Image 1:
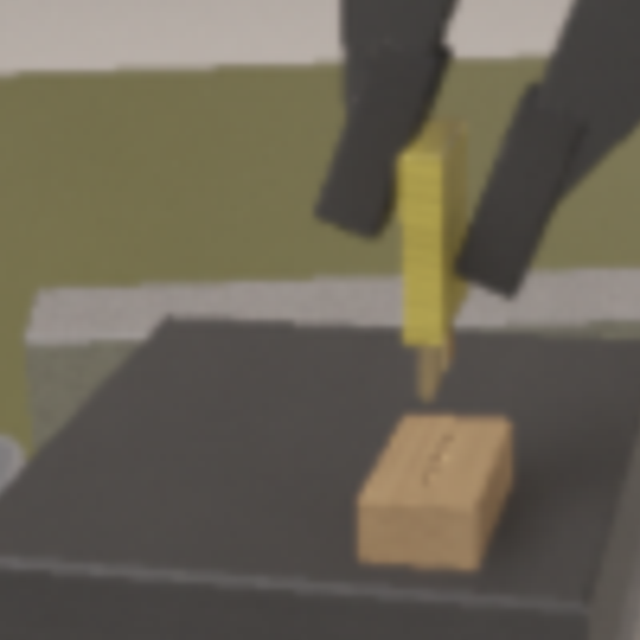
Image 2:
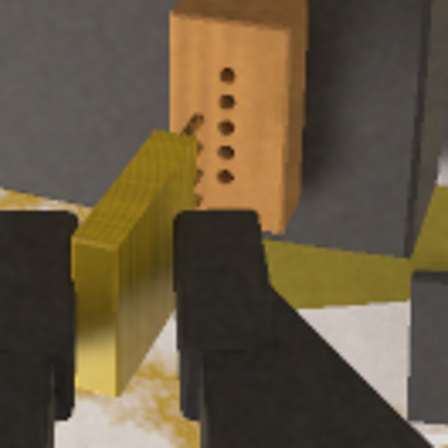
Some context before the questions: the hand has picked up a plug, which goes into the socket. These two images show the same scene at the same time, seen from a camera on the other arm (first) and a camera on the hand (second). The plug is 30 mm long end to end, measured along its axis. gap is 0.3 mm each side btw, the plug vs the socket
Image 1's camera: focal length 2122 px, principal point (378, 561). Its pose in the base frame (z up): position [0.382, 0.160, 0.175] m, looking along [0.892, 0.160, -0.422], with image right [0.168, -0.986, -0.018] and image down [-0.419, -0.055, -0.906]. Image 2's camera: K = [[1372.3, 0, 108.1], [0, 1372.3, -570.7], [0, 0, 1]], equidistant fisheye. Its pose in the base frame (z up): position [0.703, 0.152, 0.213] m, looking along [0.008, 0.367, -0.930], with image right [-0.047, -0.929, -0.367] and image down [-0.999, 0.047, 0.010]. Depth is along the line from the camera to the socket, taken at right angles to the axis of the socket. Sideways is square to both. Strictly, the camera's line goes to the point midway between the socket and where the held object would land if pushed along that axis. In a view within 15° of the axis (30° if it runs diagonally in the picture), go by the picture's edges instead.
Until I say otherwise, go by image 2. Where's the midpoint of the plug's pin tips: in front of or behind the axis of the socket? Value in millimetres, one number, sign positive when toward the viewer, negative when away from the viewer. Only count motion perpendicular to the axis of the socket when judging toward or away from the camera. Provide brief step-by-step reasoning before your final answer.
Image 2: tip at (197, 172), socket at (226, 128)
Image 1: tip at (437, 378), socket at (438, 457)
Let g be the gap along the axis, d the offset away from image 2's camera, and s the offset to the right in image 2
s ≈ 0.0 mm
In image 2 it looks 5.9 mm out along the axis: 0.55 g + 0.83 d = 5.9
In image 1 it looks 9.6 mm out along the axis: 0.93 g - 0.3 d - 0.23 s = 9.6
Solving: g = 10.4 mm, d = 0.2 mm
Final answer: -0.2
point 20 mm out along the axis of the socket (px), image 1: (437, 302)
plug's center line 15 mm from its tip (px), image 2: (150, 242)
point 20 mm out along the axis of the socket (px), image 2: (169, 214)
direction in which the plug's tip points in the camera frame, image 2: [0.37, -0.01, 0.93]
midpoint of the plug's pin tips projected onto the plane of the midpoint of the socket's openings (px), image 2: (225, 129)
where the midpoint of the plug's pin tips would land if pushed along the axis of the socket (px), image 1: (438, 457)
